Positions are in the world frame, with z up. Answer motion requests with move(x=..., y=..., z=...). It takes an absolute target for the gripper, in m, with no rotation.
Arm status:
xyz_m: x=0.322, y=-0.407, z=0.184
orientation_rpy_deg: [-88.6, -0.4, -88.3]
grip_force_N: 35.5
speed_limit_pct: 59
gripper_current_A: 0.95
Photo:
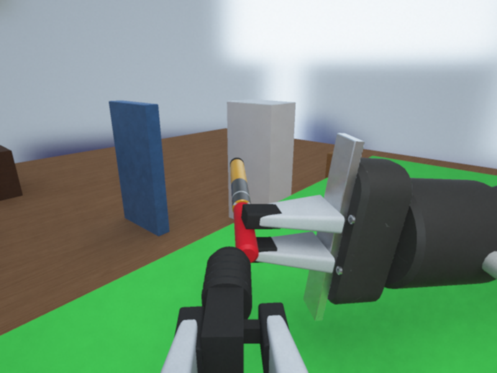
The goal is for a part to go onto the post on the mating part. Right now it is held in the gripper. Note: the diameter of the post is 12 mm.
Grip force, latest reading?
35.5 N
